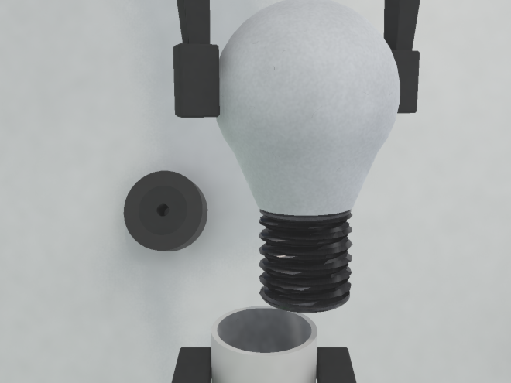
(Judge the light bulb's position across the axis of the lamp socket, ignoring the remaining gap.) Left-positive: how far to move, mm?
11.5 mm

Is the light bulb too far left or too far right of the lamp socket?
right

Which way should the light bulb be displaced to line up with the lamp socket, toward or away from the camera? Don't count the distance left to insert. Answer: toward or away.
away

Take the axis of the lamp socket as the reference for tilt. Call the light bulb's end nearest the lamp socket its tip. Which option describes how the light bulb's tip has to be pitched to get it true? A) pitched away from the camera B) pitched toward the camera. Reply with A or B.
A

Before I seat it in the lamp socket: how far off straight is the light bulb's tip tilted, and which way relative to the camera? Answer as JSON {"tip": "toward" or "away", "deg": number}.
{"tip": "toward", "deg": 2}

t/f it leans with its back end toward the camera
false
